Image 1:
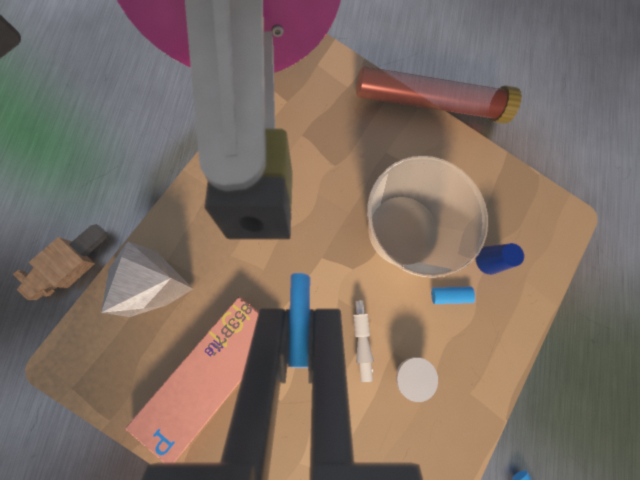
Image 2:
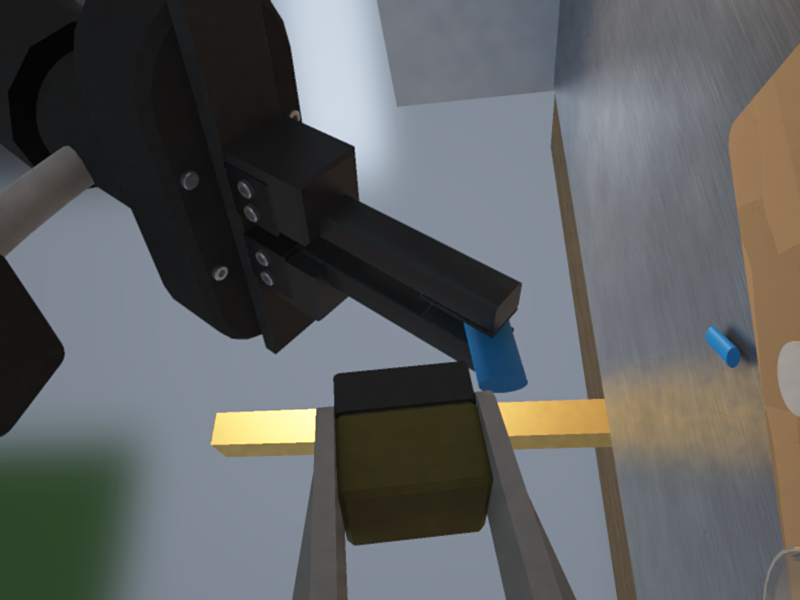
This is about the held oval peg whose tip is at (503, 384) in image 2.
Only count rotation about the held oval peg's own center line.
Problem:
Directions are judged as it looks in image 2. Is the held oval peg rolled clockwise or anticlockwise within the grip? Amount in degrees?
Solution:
clockwise, 6°

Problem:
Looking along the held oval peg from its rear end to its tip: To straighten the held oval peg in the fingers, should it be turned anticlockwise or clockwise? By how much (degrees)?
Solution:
clockwise, 6°

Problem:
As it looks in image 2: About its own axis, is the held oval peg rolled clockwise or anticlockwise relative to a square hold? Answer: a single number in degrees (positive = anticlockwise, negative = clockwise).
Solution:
-6
